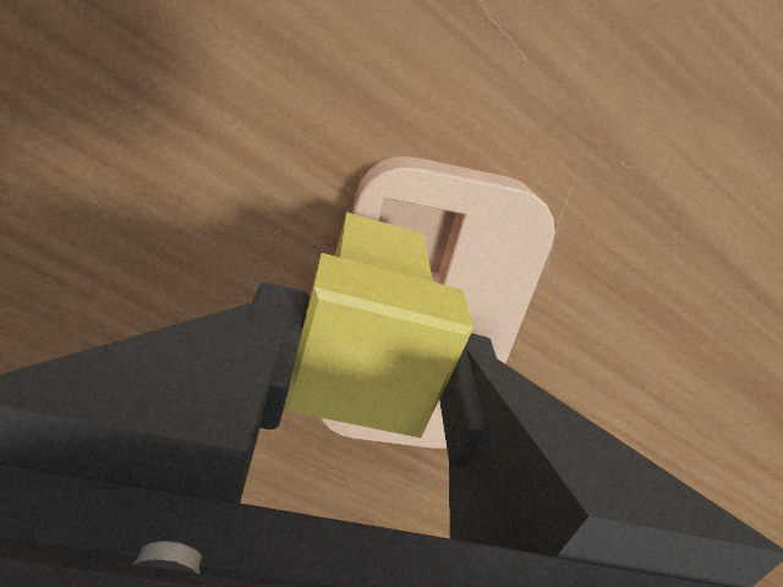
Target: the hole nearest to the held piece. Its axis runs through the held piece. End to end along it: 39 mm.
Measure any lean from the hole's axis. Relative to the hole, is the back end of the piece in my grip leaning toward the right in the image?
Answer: No

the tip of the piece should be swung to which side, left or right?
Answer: left

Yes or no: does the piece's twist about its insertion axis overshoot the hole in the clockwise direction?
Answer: Yes

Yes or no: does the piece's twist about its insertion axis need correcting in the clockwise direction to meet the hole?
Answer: No

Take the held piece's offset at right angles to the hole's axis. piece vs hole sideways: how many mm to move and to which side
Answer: 9.1 mm, right

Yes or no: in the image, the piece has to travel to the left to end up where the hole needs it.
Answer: No

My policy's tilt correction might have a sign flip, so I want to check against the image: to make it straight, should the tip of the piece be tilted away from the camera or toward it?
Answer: The tip should be tilted away from the camera.

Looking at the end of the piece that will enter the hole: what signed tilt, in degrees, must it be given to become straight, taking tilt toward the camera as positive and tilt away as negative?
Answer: -2°

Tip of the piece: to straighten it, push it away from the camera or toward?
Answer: Away
